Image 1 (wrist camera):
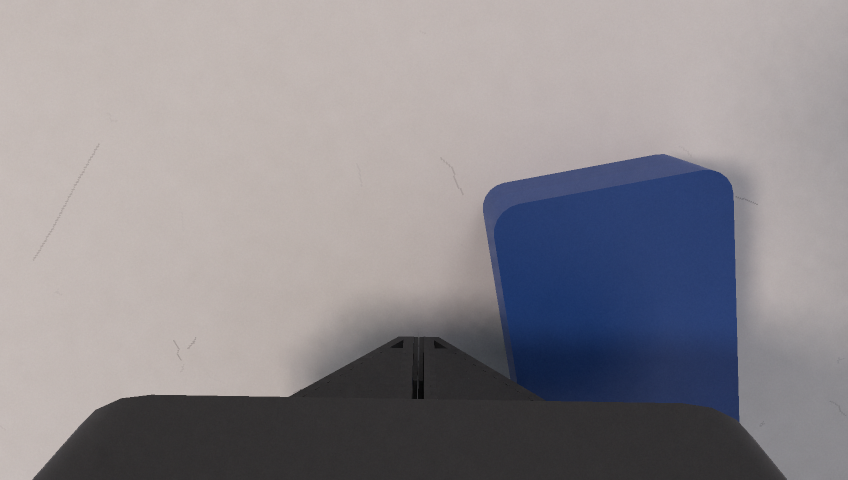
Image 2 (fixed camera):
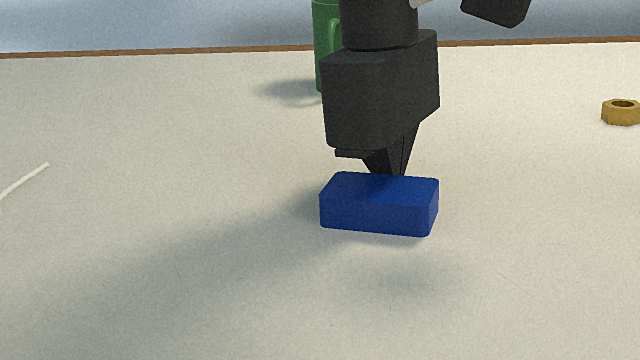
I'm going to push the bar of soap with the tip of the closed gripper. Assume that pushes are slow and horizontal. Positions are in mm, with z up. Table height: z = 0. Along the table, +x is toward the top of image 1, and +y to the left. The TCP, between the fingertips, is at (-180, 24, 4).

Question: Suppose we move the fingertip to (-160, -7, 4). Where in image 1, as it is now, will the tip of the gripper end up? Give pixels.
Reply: (535, 288)

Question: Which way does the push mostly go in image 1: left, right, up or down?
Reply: right

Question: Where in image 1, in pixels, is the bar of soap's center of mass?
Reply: (608, 329)

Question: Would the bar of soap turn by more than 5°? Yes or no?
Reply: Yes
